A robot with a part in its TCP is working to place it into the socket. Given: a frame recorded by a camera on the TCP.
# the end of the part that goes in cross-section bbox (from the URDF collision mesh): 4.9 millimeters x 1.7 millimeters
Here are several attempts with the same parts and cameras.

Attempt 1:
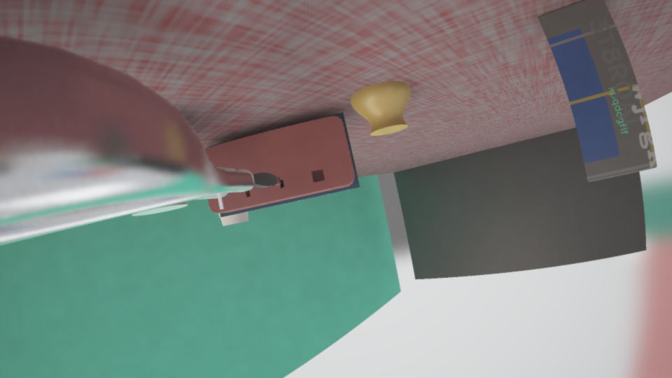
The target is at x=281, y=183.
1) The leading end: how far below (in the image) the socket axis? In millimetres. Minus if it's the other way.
-1.1

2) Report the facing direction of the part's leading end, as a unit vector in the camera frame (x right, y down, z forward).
[0.19, -0.01, 0.98]

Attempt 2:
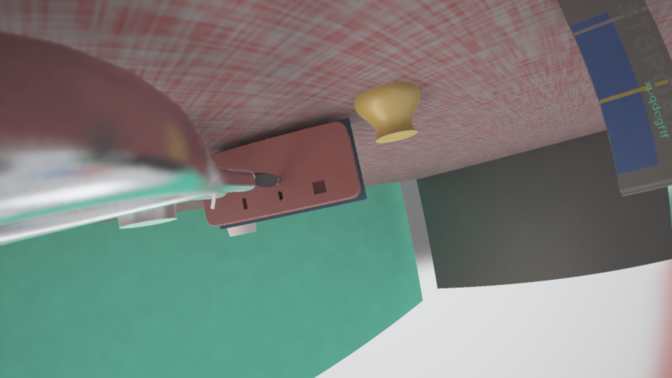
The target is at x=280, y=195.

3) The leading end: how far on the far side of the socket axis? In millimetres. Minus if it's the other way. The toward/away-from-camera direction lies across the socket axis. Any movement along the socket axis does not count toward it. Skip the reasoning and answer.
1.8

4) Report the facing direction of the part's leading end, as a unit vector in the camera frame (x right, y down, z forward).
[0.19, -0.01, 0.98]

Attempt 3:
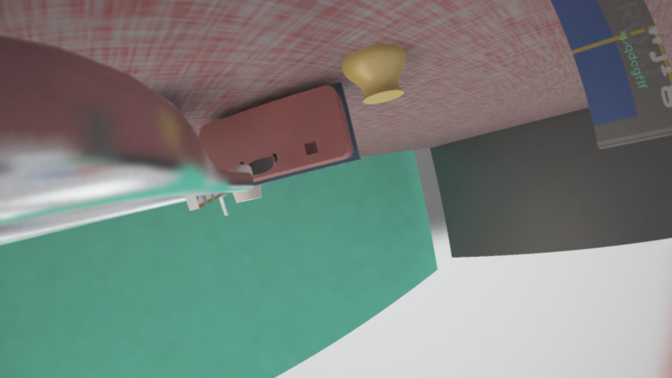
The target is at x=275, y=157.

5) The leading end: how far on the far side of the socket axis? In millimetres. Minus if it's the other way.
-3.5

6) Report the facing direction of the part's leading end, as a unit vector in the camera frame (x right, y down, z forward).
[0.15, -0.23, 0.96]
